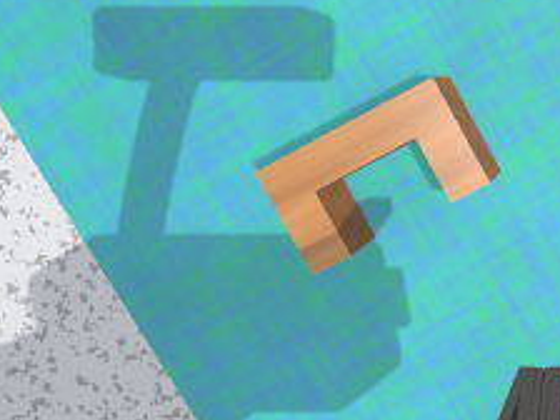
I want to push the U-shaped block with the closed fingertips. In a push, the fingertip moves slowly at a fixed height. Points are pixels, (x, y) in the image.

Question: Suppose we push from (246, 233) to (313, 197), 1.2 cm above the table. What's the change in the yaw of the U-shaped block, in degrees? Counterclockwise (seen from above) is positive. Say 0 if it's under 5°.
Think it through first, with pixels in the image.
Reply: In the image, it goes mostly right.
The center of mass is at (378, 161).
The push's line passes through the center of mass.
Pushing right, through the center of mass, slides it with almost no turn.
Answer: 0
